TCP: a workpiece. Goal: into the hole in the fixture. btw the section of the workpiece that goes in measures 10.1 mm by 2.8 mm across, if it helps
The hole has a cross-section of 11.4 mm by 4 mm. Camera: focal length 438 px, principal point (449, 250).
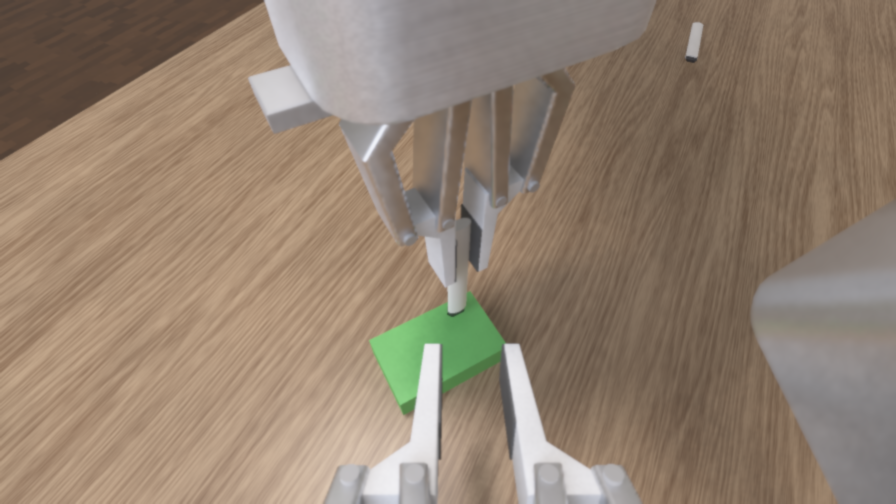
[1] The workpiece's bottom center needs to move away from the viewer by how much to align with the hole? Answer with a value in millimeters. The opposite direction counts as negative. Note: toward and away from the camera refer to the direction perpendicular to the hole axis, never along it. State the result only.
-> 3

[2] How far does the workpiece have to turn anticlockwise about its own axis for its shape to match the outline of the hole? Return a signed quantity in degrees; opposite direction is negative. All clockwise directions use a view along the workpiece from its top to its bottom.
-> 0

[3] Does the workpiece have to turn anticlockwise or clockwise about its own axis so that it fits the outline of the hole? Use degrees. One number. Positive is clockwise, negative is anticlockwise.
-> 0

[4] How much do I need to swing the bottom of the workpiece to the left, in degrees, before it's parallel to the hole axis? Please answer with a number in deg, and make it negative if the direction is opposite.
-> 0

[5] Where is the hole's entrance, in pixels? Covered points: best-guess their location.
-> (456, 311)

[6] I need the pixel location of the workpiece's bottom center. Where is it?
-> (456, 312)

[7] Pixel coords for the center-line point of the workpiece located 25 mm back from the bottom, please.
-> (457, 288)

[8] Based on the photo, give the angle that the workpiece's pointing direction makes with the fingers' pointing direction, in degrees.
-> 0°

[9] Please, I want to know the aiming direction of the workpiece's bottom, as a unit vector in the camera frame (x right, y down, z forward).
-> [0.00, 0.59, 0.81]

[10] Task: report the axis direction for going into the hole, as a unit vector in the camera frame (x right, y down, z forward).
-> [0.00, 0.59, 0.81]

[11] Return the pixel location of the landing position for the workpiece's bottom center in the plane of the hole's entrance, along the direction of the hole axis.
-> (456, 315)
